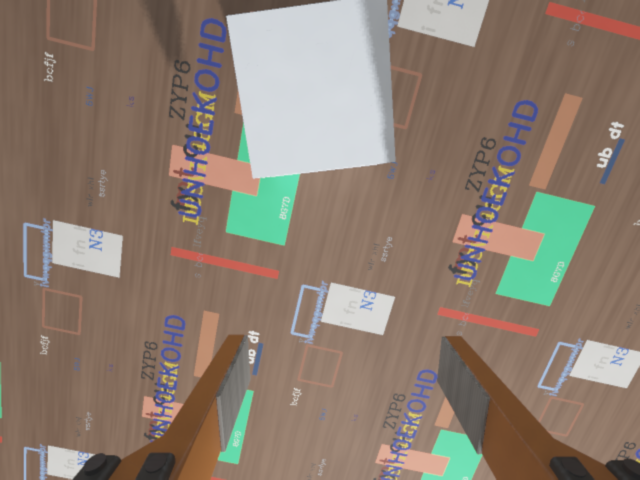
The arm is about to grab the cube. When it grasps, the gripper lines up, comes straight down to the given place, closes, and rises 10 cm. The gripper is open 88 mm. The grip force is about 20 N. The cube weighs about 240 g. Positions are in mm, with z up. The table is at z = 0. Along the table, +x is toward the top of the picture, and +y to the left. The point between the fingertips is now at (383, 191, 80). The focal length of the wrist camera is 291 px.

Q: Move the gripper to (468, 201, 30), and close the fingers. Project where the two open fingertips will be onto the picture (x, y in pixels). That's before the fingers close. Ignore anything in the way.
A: (245, 171) and (400, 171)

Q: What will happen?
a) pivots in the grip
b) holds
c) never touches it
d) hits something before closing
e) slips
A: b

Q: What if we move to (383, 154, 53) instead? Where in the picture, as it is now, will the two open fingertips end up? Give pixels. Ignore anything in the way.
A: (328, 328) and (486, 329)

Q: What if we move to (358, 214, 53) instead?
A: (223, 367) and (376, 368)

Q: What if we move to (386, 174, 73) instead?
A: (287, 344) and (469, 345)
